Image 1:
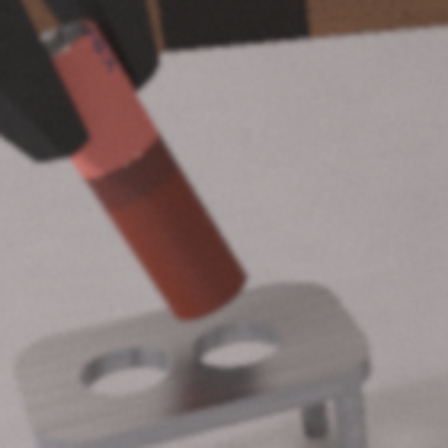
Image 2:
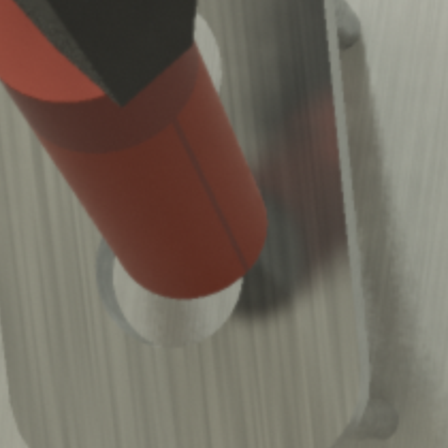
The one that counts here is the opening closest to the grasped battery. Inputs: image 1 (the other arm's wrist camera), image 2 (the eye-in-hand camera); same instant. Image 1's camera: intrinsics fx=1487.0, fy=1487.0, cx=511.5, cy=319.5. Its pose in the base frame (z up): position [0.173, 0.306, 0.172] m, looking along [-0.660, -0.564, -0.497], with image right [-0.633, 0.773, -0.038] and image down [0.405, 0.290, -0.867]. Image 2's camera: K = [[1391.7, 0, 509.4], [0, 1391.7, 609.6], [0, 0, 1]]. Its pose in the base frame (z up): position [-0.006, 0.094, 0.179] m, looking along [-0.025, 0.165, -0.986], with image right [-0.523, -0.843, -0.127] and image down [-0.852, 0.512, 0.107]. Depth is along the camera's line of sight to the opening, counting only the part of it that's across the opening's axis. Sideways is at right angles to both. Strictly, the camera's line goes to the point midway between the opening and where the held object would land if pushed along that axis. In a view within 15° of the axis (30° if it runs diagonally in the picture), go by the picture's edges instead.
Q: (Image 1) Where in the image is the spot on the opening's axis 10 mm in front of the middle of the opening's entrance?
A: [229, 291]
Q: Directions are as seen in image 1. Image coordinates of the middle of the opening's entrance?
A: [237, 343]
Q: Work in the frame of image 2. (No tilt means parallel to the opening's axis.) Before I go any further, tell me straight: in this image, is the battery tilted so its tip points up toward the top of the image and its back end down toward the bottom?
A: No
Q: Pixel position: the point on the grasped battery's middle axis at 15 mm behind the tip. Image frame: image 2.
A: [141, 136]
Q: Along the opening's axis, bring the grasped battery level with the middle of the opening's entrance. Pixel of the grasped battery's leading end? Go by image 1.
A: [217, 332]
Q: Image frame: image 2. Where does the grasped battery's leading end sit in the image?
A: [192, 231]
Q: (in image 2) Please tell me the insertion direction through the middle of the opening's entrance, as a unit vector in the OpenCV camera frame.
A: [0.13, -0.11, 0.99]
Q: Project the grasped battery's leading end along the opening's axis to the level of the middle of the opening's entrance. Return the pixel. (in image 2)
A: [217, 243]
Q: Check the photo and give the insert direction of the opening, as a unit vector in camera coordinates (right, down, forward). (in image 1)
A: [0.04, 0.87, 0.50]
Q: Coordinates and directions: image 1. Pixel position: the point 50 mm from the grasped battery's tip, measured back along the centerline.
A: [50, 43]
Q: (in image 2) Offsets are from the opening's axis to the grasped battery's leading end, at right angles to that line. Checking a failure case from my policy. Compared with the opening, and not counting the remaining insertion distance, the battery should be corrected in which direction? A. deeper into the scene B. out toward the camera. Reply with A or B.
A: A
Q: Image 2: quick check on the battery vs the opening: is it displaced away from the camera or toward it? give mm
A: toward the camera, 3.7 mm
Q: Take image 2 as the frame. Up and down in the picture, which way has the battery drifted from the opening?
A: Up
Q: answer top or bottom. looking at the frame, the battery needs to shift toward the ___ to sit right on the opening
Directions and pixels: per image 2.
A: bottom
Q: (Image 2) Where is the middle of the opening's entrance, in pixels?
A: [168, 270]
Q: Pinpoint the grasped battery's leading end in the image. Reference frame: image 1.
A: [211, 296]
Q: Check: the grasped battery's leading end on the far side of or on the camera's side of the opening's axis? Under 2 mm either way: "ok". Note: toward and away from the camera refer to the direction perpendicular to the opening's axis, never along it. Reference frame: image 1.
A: Far side
